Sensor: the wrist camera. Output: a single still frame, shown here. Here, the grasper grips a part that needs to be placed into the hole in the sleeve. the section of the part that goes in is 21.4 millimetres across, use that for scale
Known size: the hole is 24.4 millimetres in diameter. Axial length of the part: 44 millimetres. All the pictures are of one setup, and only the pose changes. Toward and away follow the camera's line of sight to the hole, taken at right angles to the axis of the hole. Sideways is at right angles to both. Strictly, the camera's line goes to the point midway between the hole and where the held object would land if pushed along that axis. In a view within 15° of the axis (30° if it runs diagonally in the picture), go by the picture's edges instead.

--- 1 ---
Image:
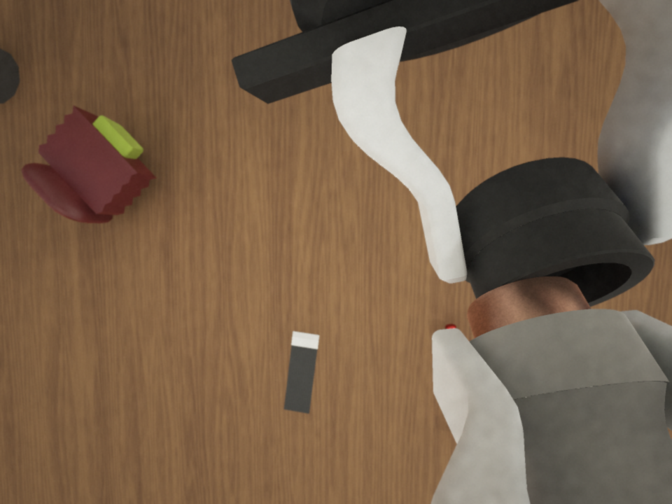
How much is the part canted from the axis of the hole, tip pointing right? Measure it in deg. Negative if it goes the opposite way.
0
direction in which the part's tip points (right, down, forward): [-0.08, -0.82, 0.57]
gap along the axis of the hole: 0.1 mm

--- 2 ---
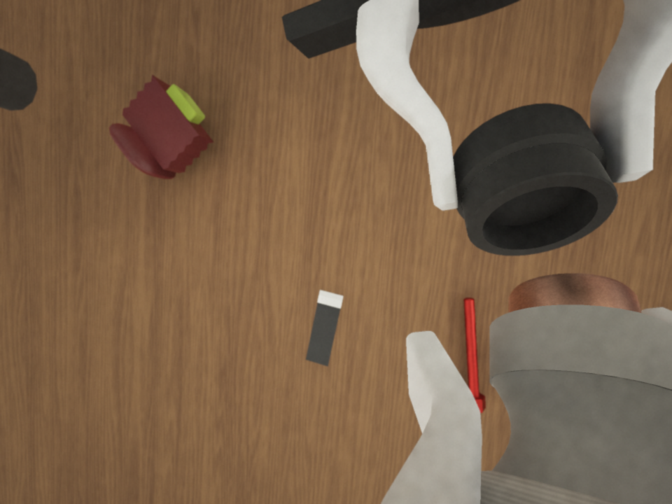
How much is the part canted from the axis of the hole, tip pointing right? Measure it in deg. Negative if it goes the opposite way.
10
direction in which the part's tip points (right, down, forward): [0.25, -0.83, 0.50]
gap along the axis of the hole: 20.5 mm

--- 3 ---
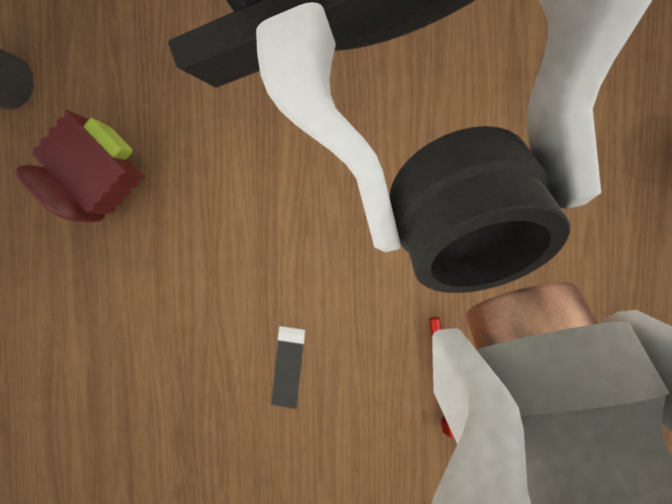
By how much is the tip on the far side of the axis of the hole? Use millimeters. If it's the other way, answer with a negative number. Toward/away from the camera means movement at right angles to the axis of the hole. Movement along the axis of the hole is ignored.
4.8
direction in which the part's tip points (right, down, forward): [-0.14, -0.88, 0.45]
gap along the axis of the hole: 9.1 mm

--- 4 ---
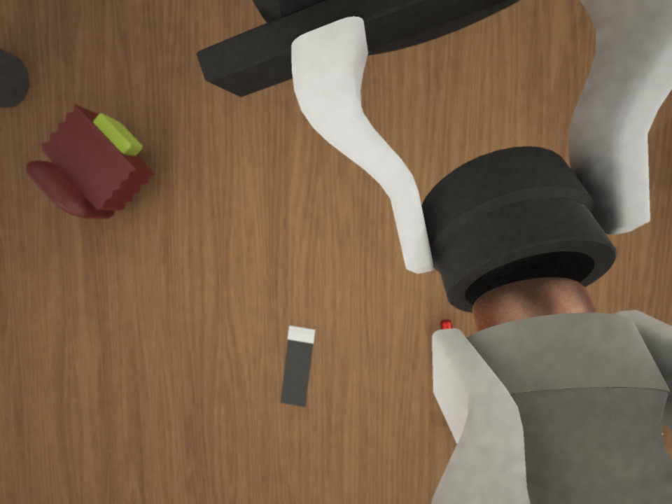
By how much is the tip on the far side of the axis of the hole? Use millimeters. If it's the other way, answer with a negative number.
2.0
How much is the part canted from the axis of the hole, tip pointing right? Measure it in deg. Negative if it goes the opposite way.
4
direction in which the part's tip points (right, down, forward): [0.01, -0.84, 0.54]
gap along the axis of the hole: 2.5 mm

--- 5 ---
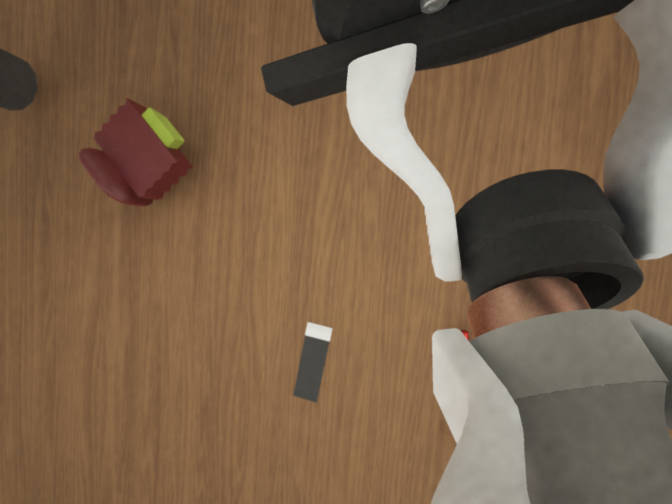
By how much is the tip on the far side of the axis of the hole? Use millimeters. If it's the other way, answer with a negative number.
-6.5
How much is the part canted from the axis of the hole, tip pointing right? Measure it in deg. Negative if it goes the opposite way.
-5
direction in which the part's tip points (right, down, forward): [-0.08, -0.82, 0.57]
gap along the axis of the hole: 1.3 mm

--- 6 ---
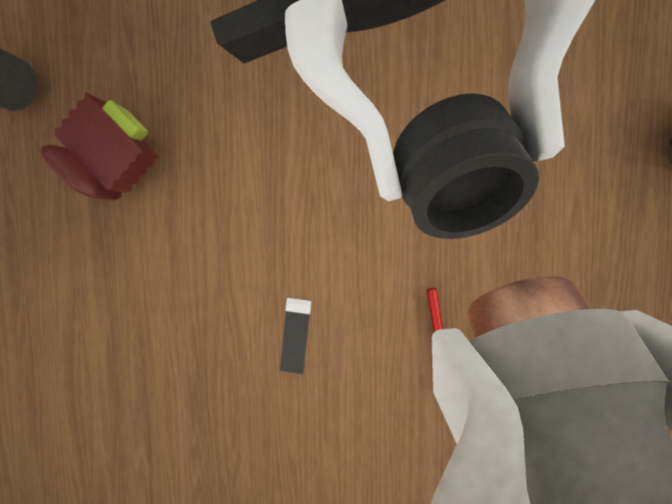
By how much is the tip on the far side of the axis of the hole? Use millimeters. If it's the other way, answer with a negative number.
0.0
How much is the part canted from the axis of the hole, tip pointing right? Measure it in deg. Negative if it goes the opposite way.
0
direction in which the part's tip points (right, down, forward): [-0.08, -0.82, 0.57]
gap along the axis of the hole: 28.2 mm

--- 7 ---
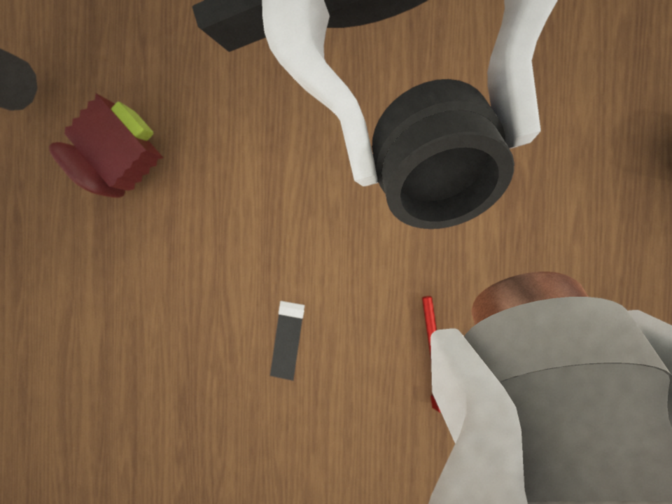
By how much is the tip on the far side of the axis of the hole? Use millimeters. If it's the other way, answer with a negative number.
10.9
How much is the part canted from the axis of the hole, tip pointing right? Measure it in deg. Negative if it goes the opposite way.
1
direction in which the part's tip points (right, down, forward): [0.03, -0.75, 0.66]
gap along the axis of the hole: 29.3 mm

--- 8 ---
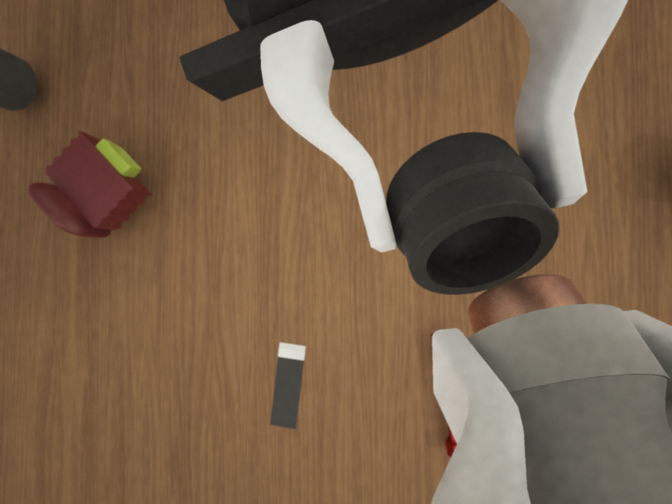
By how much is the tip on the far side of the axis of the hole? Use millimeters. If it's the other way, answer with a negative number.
6.7
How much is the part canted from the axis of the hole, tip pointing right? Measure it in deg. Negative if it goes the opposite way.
3
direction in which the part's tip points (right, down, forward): [-0.05, -0.79, 0.61]
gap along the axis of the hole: 9.2 mm
